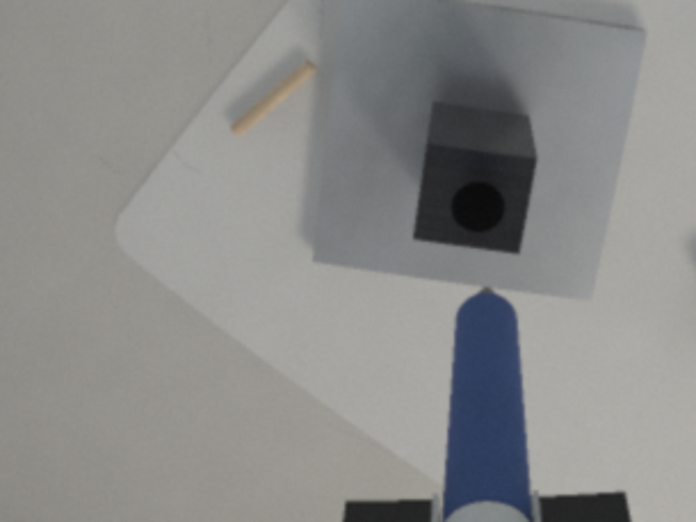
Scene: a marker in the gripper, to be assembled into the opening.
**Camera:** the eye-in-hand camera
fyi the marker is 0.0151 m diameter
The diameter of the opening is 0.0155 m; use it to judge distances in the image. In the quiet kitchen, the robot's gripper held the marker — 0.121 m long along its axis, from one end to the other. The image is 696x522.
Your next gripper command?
Tilt the marker's rear end 5° away from the viewer, pivoting on its leading end. Shift the marker 2 mm to the left and 12 mm toward the viewer. Then guide it straight in.
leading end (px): [486, 287]
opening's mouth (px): [478, 207]
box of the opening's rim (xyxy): [450, 181, 505, 232]
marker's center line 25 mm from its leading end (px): [486, 326]
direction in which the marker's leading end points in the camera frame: [0.03, -0.18, 0.98]
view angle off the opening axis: 22°
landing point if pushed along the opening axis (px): [485, 246]
